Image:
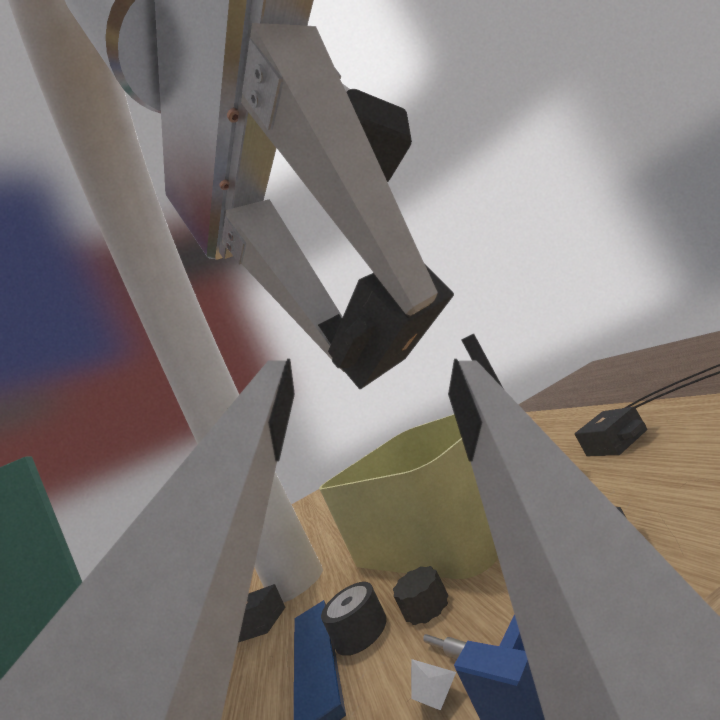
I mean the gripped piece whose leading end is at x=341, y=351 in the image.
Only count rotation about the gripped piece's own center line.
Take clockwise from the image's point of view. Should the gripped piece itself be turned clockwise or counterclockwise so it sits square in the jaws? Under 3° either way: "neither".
clockwise
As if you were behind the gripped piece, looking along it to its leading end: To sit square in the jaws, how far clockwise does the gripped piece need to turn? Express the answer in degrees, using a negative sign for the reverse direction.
-11
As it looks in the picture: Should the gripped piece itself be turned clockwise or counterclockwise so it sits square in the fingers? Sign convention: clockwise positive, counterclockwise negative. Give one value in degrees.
11
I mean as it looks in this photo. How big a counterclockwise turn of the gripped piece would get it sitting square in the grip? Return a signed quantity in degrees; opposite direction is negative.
-11
